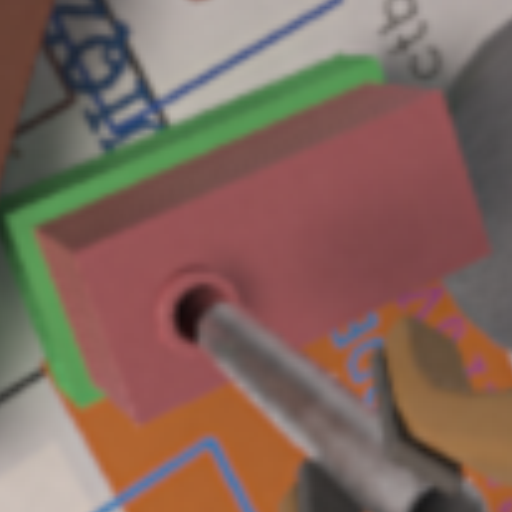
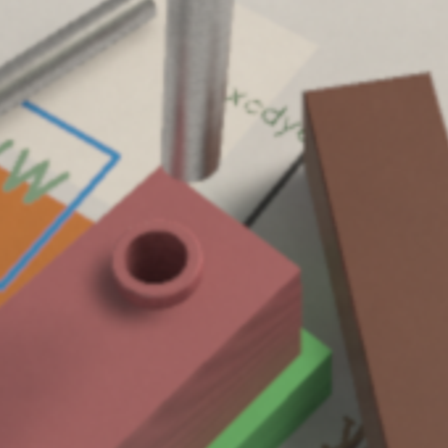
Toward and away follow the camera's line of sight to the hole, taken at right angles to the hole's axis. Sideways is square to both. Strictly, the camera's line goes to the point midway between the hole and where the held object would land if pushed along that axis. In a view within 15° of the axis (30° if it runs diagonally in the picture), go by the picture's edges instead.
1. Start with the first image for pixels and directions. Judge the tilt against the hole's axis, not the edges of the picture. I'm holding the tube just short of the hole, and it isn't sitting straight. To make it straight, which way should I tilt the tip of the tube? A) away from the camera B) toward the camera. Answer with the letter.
B

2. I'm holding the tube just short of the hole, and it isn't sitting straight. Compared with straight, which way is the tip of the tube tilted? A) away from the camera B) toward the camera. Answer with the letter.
A

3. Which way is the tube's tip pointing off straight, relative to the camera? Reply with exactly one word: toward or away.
away

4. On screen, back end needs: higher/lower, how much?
Higher, 4°

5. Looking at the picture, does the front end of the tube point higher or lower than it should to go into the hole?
higher

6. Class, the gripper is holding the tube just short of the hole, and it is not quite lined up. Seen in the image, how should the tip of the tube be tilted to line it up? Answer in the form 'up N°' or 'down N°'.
down 4°

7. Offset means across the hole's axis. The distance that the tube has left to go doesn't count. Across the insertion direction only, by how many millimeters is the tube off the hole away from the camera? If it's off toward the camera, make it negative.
-8.3 mm

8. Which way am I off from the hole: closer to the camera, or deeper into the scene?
Closer to the camera.
